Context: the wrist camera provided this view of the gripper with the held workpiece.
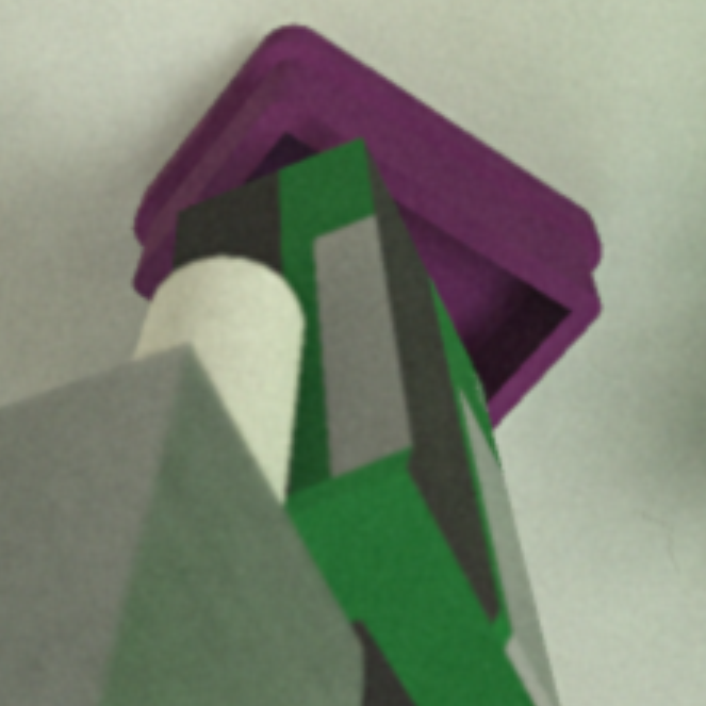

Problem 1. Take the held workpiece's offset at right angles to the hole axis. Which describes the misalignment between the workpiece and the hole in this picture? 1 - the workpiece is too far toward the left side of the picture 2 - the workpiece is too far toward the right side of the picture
1

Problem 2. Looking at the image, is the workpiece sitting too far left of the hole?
Yes

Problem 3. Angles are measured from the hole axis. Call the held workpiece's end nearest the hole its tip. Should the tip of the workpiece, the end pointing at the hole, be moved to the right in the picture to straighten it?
Yes

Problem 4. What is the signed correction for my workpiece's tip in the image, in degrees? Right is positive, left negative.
5.9°

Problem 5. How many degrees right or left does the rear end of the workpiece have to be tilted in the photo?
5.9° left.

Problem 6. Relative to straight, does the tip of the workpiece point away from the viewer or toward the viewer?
toward

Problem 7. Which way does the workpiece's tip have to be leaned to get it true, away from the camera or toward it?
Away

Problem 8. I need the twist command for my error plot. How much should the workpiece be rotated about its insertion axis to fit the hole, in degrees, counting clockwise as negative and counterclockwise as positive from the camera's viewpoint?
31.9°

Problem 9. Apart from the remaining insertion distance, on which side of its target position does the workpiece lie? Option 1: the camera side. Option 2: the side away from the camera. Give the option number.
1

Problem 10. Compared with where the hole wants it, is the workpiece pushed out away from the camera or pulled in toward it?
Pulled in
